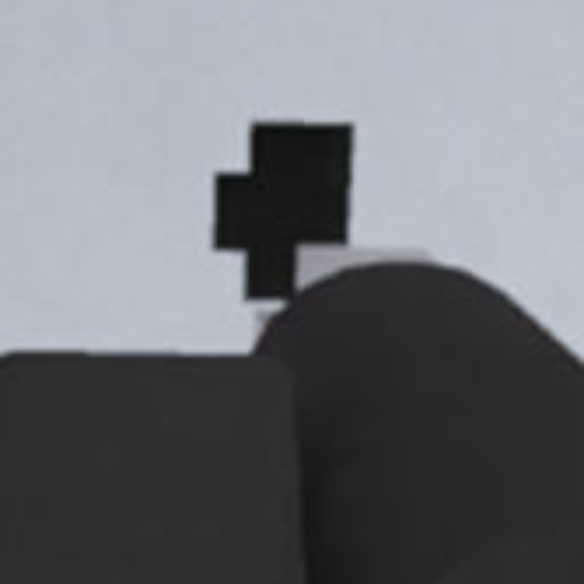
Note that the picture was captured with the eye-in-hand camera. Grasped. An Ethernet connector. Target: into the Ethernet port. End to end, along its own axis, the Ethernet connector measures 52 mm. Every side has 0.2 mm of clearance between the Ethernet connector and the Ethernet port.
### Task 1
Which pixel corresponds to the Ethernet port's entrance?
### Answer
[298, 213]

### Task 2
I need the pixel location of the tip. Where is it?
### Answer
[355, 356]

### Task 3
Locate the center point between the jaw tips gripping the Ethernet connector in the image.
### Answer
[480, 517]

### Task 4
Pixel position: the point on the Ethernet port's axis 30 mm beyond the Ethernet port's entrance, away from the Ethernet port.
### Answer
[346, 279]

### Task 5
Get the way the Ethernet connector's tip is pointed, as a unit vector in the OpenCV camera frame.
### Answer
[0.02, -0.30, 0.95]

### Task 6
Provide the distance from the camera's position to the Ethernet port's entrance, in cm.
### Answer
14.9 cm

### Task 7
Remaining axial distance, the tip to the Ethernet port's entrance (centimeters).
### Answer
Unclear from nearly end-on: roughly 2.00 to 3.60 cm. A look from the side would help.

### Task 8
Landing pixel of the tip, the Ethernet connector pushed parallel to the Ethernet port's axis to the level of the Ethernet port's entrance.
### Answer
[301, 267]

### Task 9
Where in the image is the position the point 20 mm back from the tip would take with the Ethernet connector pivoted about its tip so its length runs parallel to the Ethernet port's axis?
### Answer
[406, 438]

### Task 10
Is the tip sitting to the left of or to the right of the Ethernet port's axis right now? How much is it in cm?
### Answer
0.03 cm right

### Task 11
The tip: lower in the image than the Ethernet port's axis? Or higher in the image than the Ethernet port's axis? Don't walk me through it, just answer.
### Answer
Lower

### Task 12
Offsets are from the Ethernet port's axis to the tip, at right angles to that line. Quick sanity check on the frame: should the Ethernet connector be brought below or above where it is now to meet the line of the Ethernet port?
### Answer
Above

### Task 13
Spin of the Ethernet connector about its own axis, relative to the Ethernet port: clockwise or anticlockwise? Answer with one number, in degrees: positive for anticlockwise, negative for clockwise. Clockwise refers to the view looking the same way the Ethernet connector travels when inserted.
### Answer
0

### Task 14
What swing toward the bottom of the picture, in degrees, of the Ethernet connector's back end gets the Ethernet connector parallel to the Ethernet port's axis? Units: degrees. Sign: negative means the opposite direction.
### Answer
0
